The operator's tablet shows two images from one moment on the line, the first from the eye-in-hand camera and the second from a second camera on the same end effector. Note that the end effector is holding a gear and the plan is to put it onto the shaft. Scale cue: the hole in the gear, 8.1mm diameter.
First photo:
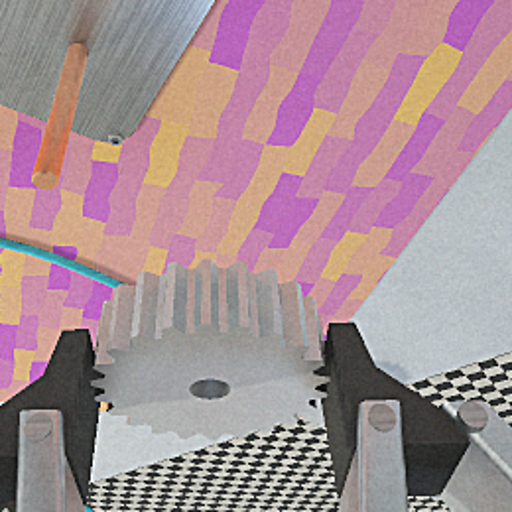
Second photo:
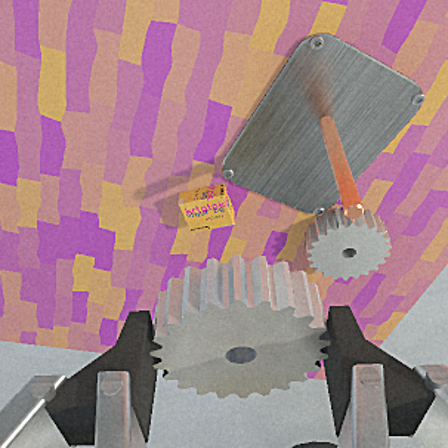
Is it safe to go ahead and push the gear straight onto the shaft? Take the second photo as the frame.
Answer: No. Shift the gear 40.7 mm right and 10.4 mm away from the camera. Then guide it straight on.

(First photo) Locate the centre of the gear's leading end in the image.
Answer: [210, 326]

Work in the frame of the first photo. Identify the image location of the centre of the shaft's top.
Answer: [44, 182]

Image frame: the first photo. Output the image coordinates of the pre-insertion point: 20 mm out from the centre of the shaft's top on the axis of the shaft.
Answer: [28, 243]

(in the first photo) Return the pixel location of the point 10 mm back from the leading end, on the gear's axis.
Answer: [210, 371]

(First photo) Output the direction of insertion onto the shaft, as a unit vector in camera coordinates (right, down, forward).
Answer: [-0.03, -0.66, 0.75]

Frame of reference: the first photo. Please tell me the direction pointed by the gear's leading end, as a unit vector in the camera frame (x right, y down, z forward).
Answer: [0.00, -0.66, 0.75]

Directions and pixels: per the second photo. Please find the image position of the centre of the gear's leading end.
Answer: [239, 310]

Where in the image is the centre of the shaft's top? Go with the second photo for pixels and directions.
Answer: [354, 212]

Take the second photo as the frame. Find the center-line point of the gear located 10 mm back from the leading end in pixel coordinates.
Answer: [240, 342]

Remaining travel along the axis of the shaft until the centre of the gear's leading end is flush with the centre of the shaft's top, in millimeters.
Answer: 41.3 mm

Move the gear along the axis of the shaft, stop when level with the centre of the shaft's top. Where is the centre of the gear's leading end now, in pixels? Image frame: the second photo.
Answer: [237, 209]

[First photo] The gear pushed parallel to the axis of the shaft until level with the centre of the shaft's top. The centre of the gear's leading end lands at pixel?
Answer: [207, 186]
